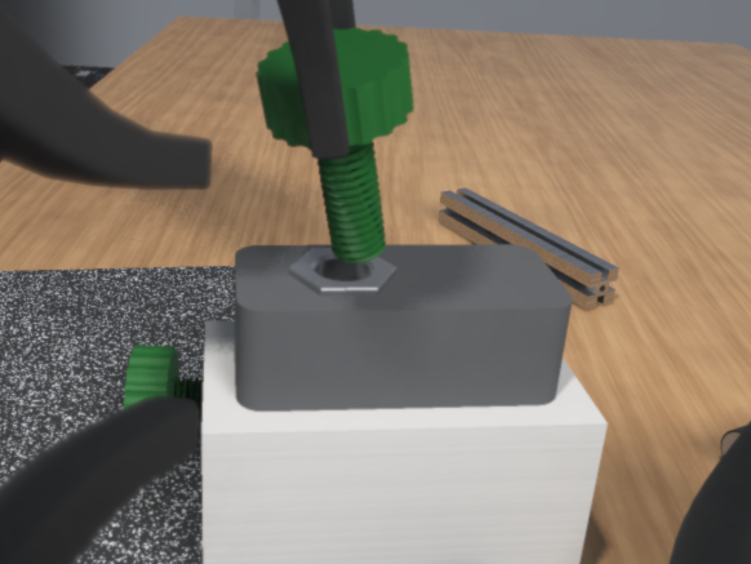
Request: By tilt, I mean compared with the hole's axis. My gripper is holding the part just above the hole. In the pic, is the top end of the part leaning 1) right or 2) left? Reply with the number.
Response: 2
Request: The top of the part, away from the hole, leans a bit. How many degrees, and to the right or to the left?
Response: 10° to the left
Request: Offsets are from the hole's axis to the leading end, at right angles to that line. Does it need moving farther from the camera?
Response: Yes.
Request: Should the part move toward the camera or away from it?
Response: away
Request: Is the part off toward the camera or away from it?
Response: toward
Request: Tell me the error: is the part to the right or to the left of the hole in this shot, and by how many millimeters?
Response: To the right, 4 millimeters
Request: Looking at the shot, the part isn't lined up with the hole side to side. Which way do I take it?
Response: Left
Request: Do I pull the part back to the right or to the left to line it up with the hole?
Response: left
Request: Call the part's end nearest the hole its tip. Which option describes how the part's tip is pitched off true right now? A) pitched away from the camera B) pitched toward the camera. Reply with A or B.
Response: A
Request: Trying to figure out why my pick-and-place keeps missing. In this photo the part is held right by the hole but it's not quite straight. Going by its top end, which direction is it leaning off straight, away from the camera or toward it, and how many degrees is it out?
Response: Toward the camera, 12°
